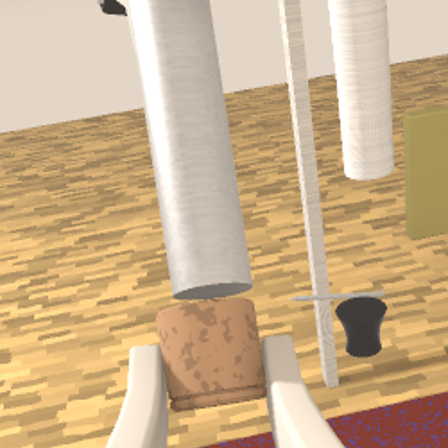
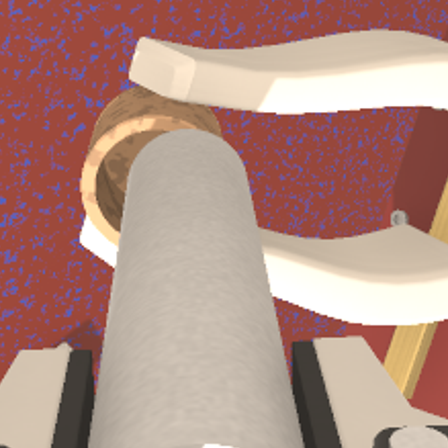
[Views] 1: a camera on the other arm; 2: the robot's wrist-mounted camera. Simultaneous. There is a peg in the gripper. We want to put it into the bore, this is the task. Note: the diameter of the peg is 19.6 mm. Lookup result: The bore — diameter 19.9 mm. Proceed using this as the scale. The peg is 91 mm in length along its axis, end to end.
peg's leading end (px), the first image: (213, 291)
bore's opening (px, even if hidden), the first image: (204, 308)
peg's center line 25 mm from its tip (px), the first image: (197, 190)
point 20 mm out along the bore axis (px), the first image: (192, 229)
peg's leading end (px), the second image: (187, 187)
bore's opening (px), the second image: (155, 187)
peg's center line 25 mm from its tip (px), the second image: (189, 243)
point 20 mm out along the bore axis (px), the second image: (152, 232)
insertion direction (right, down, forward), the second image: [-0.03, -0.23, 0.97]
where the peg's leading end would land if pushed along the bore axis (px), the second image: (187, 181)
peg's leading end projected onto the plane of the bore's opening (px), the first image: (215, 303)
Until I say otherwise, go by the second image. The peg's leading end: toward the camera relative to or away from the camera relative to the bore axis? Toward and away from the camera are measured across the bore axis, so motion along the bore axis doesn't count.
toward
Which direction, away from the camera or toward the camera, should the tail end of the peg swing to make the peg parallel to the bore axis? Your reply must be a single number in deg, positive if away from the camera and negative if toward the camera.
1
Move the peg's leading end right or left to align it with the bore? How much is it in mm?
left, 5 mm
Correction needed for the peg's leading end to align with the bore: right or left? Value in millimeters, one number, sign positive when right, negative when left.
-5
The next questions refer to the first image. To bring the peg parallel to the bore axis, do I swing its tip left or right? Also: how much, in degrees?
0°
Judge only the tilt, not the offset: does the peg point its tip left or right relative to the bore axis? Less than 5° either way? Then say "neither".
neither
